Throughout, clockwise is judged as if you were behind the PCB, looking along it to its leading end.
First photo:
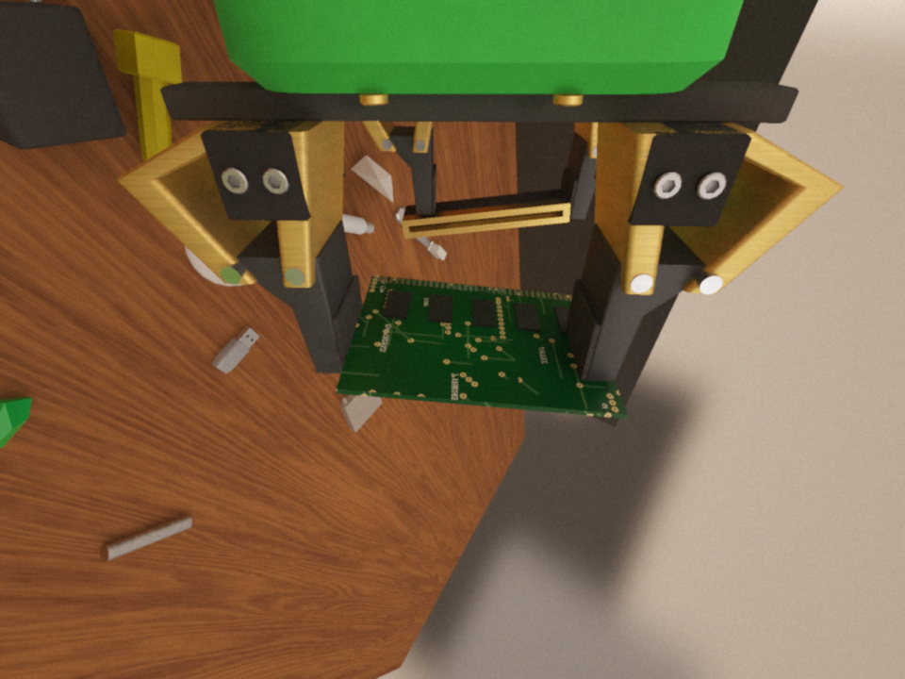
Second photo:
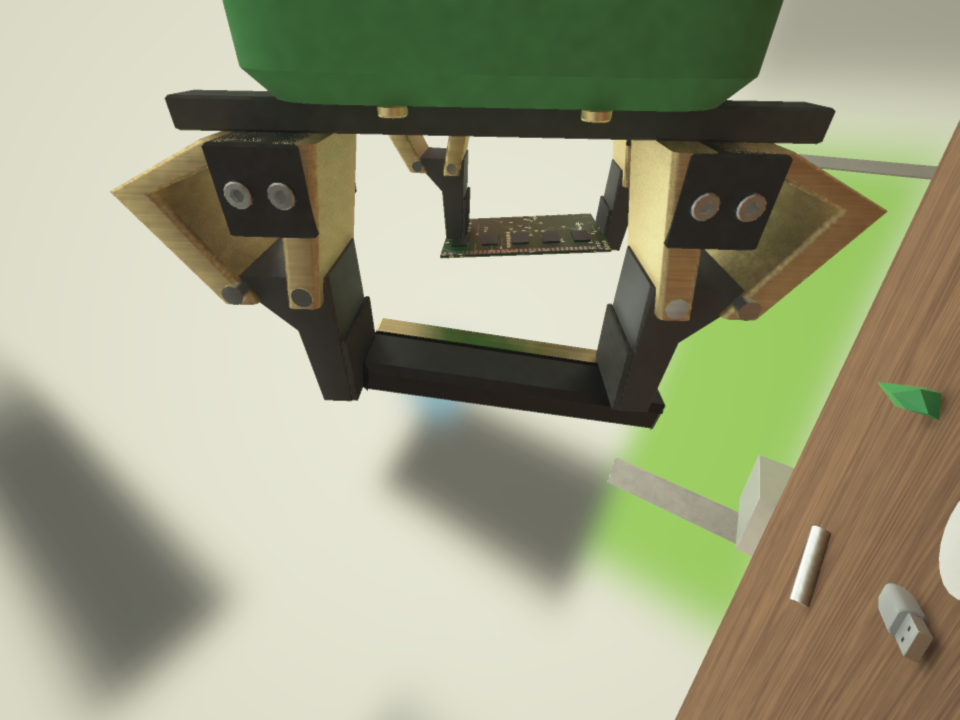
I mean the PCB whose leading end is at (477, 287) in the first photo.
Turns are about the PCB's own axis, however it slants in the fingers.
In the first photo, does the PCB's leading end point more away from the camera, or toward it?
Away

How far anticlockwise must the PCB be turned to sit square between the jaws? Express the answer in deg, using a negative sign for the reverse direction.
6.1

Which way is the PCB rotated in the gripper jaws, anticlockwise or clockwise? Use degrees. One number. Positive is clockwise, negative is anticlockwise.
6.1
